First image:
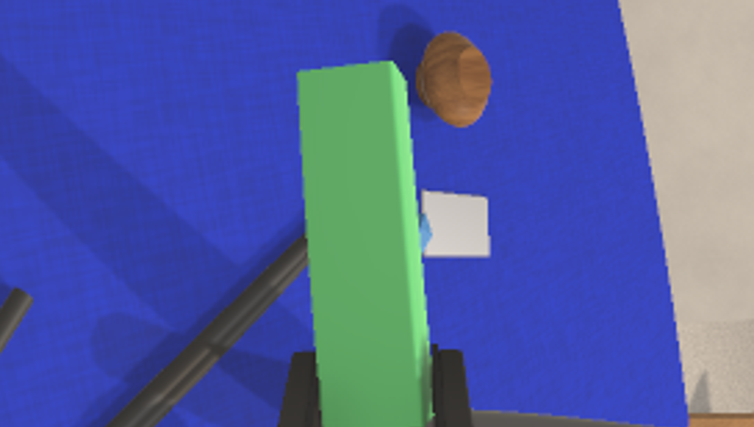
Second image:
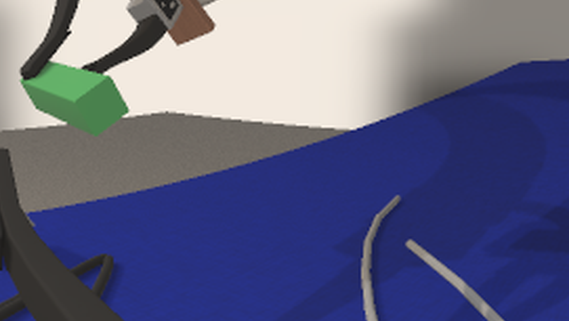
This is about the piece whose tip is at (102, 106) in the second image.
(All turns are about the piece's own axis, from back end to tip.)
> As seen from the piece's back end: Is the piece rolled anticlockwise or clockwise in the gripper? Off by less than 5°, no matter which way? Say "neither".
anticlockwise

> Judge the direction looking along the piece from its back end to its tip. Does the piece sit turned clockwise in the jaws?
no

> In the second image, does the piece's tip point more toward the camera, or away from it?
toward

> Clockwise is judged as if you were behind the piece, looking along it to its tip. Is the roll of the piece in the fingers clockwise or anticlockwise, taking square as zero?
anticlockwise
